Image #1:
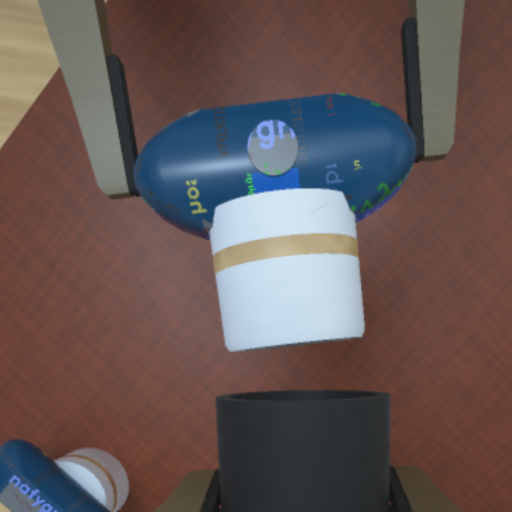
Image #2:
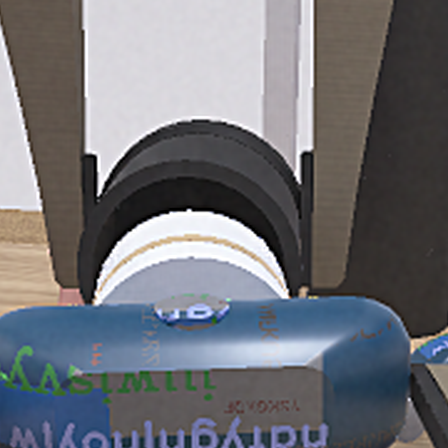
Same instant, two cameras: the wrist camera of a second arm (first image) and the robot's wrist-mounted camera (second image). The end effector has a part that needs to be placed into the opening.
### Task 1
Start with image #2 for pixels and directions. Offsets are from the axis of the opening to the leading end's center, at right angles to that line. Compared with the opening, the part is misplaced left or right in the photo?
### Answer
Right
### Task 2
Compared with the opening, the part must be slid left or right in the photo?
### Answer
Left
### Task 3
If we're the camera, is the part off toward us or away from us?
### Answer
away from us
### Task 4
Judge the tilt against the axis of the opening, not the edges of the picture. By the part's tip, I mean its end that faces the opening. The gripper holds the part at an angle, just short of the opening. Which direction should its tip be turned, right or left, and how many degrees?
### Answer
Right, 5 degrees
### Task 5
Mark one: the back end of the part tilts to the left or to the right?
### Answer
right
